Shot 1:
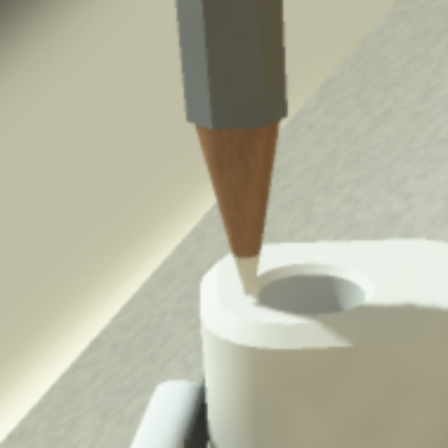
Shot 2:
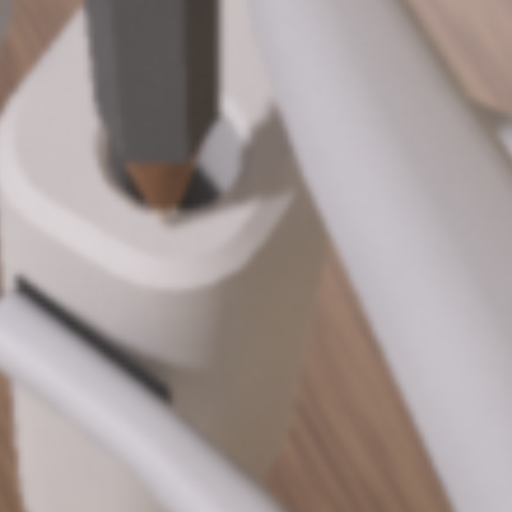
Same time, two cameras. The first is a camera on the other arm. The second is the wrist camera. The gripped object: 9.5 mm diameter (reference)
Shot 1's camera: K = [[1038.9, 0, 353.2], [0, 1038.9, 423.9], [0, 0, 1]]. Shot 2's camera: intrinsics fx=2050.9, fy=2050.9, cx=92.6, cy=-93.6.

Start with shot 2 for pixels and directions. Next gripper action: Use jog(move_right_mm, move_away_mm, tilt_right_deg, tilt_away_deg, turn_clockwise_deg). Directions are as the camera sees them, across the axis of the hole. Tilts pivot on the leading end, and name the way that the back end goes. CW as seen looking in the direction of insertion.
jog(0.4, 7.5, 3, 0, 0)
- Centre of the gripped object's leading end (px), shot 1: (249, 294)
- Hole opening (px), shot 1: (312, 287)
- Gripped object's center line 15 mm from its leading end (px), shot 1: (239, 146)
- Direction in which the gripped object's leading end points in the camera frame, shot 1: [0.02, 0.88, 0.48]
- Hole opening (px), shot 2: (174, 146)
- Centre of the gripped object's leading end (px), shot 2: (164, 221)
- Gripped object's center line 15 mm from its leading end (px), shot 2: (159, 131)
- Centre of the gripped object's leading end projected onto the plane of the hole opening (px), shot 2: (164, 226)
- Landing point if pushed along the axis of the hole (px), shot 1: (249, 302)
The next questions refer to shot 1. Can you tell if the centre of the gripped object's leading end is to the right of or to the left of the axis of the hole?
Left
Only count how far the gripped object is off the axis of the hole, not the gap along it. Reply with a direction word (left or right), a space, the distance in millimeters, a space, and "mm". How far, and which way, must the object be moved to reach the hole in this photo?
right 6.5 mm
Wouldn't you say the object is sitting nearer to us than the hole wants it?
Yes
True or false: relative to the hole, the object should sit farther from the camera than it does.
True
